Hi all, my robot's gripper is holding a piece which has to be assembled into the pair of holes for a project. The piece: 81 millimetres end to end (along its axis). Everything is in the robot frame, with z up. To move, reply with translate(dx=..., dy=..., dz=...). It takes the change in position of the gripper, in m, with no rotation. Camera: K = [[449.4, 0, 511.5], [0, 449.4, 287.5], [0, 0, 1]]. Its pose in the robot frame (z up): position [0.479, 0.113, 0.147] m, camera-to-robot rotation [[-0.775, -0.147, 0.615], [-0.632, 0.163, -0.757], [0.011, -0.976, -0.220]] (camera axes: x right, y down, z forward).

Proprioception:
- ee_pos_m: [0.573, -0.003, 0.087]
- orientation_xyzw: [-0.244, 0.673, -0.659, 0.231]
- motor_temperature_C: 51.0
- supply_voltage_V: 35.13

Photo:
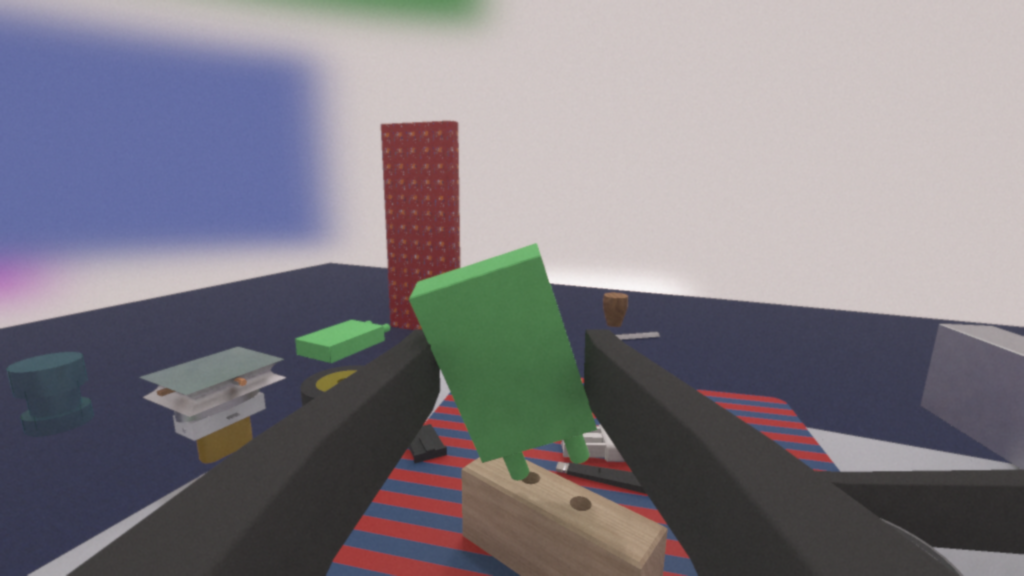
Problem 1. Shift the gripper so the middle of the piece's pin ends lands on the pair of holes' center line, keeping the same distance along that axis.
translate(dx=0.000, dy=-0.003, dz=0.000)
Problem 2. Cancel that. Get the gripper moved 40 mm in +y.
translate(dx=0.000, dy=0.040, dz=0.000)
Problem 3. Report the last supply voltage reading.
35.13 V
